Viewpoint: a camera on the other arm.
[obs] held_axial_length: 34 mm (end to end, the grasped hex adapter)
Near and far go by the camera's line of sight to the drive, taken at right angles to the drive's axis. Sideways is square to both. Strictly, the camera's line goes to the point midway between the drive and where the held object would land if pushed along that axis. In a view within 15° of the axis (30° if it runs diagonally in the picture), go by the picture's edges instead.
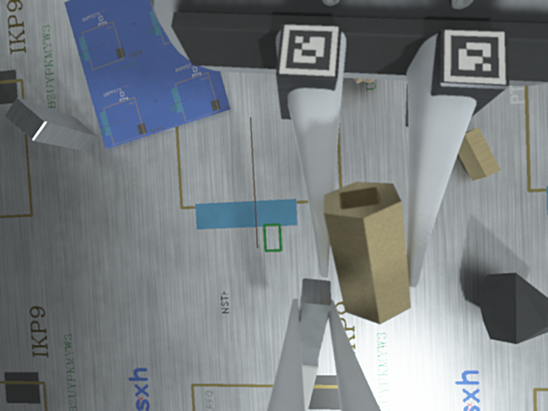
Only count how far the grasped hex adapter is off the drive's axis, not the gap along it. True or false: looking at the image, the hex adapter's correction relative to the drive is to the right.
False
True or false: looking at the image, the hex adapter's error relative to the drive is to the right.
True
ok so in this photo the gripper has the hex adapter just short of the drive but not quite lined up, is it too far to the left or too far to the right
too far to the right
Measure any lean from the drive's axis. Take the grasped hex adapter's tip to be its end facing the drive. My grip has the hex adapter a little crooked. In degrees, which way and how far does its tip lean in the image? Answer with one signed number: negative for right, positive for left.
-20°
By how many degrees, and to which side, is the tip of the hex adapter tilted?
20° to the right
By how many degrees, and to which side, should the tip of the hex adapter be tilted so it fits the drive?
20° to the left
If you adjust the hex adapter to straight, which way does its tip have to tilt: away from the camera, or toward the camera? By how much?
Away from the camera, 8 degrees
